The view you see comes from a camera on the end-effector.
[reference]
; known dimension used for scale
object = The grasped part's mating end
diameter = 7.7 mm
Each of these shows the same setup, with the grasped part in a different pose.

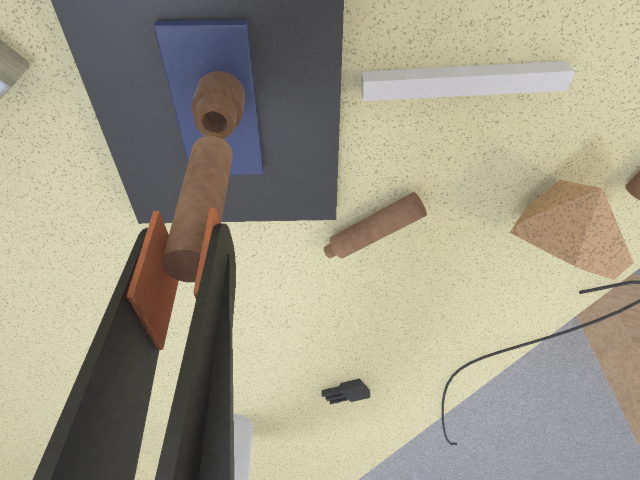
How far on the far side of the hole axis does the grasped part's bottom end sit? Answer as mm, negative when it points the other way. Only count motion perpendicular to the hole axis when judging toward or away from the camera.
3.5
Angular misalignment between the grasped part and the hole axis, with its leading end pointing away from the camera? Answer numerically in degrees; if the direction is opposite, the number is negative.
0

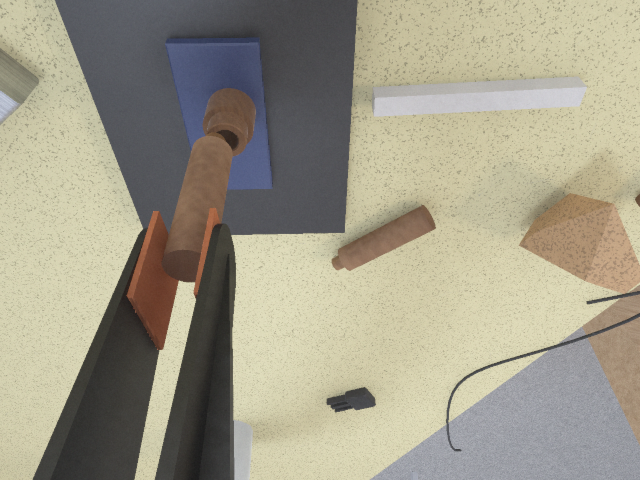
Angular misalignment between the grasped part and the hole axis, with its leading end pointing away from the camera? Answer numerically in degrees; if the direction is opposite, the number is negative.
0
